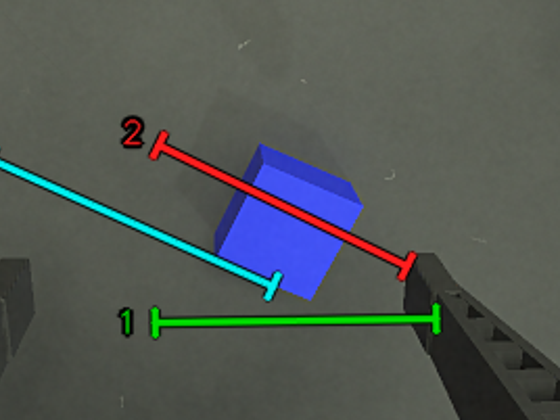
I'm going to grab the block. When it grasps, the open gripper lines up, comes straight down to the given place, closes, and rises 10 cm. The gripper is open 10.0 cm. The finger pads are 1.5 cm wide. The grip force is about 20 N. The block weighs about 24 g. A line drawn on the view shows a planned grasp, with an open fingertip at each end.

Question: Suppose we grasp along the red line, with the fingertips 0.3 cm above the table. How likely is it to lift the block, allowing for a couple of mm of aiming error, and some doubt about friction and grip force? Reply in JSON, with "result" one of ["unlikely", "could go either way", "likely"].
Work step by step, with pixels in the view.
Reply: Open fingertips: [158, 145] and [407, 266]
Way in: clear.
The fingers overlap it by 1.8 cm from their tips.
Width at the pads: 3.5 cm
Once gripped, the pads press on it head-on.
Weight: about 24 g
Center of mass: [284, 220], 0.2 cm horizontally from the middle of where it's gripped
The pads can hold that.
Answer: {"result": "likely"}
